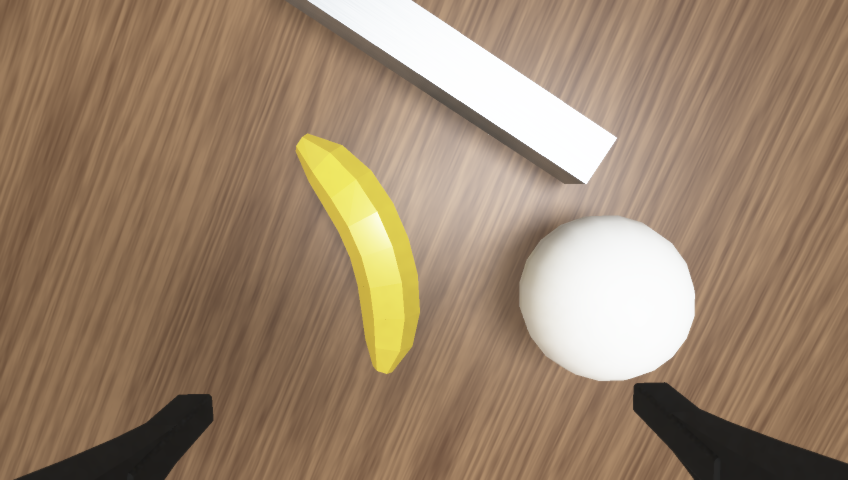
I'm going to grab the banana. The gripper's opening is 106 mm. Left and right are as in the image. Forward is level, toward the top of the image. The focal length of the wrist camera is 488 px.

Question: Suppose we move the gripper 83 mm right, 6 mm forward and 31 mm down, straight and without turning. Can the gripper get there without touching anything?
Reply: Yes

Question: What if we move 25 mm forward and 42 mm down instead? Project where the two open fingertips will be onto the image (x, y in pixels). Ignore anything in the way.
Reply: (262, 278) and (581, 271)

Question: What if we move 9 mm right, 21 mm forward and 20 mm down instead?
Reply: (270, 307) and (637, 298)
